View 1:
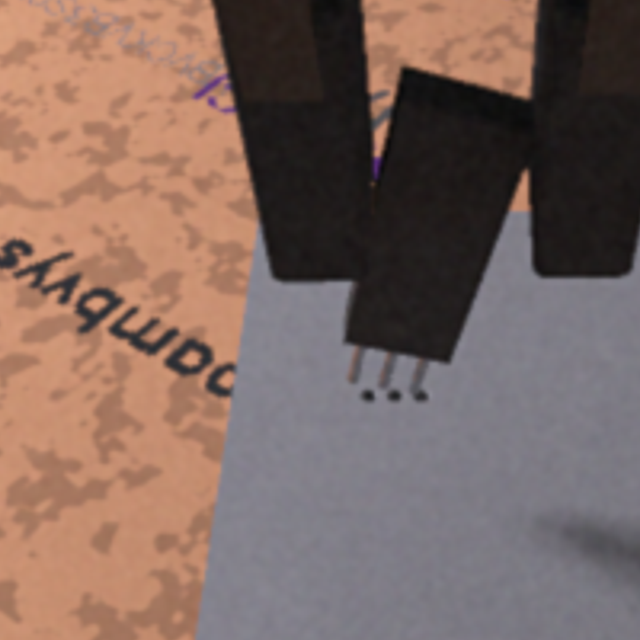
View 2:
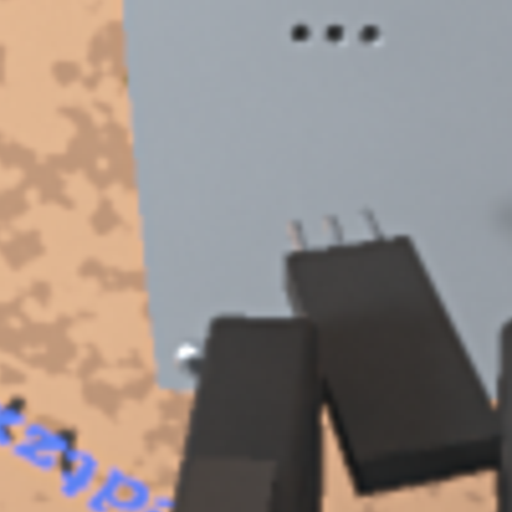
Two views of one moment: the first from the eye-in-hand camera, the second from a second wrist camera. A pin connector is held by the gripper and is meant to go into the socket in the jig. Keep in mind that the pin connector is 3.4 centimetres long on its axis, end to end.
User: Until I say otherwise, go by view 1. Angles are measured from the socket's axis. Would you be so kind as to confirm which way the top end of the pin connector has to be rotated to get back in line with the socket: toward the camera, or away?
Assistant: Away
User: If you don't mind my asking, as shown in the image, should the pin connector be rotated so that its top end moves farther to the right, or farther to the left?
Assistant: Its top end should move 16° farther to the left.
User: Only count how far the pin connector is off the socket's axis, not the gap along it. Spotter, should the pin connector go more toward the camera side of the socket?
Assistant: No
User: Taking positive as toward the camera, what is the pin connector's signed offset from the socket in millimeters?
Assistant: +12.5 mm
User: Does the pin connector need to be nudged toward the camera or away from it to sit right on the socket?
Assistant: Away from it
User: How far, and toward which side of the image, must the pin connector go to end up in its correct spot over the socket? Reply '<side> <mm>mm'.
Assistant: right 1.4mm
